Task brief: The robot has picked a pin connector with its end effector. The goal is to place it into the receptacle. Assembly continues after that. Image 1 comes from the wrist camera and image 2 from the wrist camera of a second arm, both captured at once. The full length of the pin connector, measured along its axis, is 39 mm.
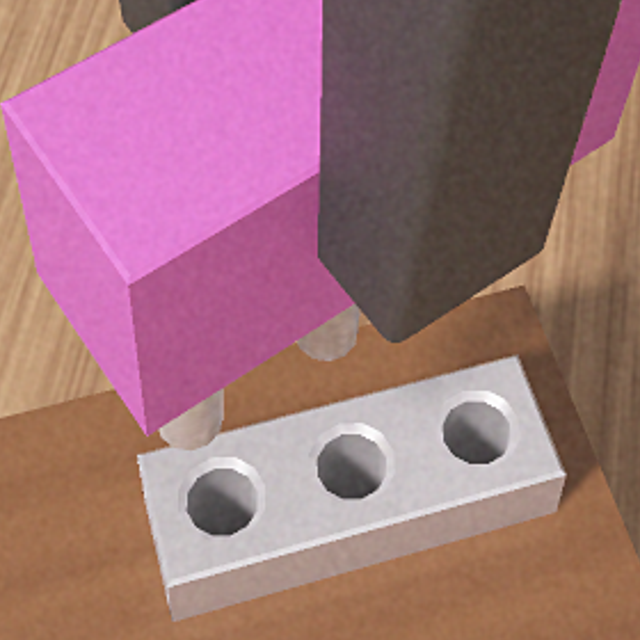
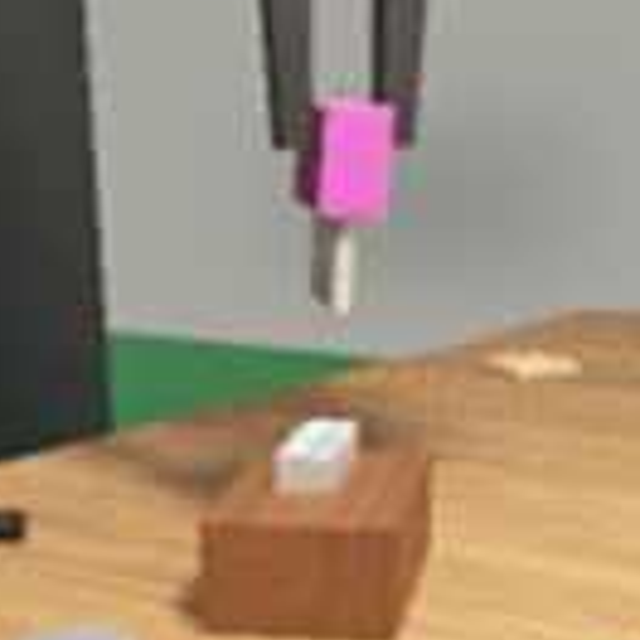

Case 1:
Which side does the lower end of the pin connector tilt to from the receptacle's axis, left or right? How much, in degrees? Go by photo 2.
5° left
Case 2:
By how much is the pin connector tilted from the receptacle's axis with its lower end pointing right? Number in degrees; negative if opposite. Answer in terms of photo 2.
-5
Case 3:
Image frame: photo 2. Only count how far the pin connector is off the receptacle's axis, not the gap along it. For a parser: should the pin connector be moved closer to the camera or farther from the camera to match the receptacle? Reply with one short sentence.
It should be moved farther from the camera.
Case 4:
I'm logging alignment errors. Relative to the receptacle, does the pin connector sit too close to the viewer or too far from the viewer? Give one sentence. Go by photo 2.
It sits too close to the viewer.
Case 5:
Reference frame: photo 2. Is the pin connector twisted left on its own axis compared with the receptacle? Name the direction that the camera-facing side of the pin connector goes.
no
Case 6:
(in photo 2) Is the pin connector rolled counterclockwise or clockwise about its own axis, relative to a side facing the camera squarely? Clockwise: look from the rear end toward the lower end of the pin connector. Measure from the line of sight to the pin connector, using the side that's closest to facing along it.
counterclockwise
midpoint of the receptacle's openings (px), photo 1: (351, 462)
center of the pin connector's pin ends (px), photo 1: (325, 331)
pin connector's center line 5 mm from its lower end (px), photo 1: (328, 301)
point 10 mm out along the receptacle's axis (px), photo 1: (354, 411)
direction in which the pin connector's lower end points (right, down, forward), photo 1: [-0.06, 0.59, 0.80]
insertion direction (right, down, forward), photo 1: [-0.03, 0.65, 0.76]
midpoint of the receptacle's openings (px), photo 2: (318, 437)
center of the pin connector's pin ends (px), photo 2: (328, 301)
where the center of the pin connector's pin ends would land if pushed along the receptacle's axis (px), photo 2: (328, 440)
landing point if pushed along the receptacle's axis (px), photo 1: (322, 504)
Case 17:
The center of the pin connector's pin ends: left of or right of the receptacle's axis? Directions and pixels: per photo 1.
left
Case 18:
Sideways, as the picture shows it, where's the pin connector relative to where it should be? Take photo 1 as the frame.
Too far left
